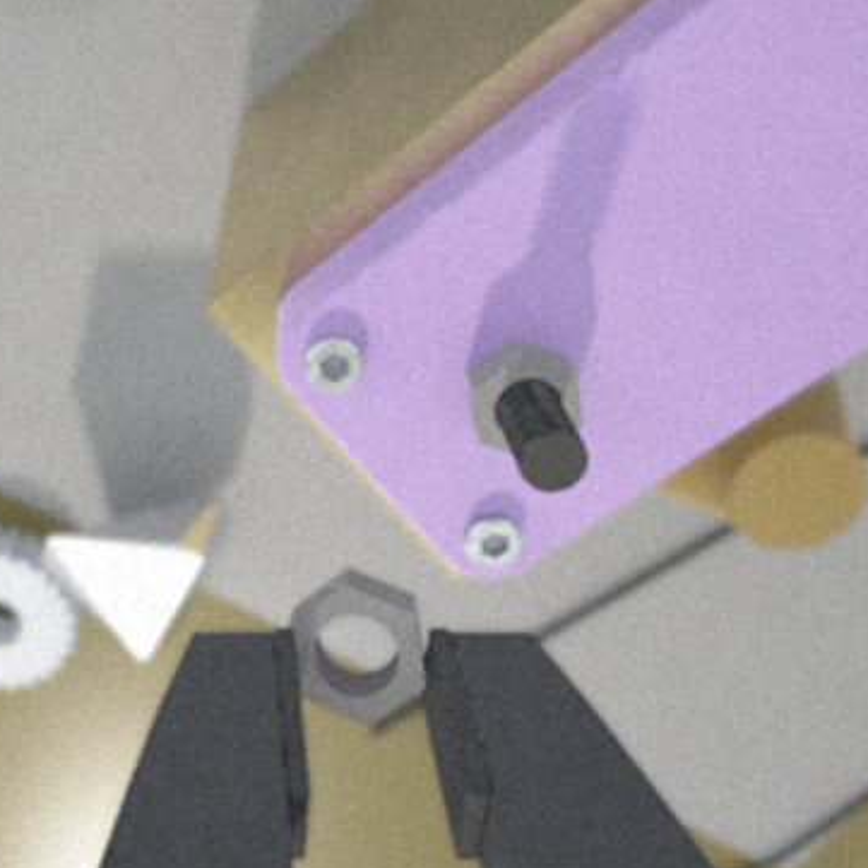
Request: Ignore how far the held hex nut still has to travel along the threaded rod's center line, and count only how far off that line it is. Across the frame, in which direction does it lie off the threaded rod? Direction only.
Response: left

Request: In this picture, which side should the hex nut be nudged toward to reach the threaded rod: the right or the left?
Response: It should be nudged toward the right.

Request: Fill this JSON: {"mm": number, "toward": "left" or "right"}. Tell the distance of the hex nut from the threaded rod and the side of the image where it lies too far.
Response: {"mm": 19, "toward": "left"}

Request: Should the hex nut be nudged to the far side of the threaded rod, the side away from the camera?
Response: No

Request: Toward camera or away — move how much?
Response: 4 mm toward the camera.

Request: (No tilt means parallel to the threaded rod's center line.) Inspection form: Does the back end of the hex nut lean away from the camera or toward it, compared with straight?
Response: The back end leans 18° toward the camera.
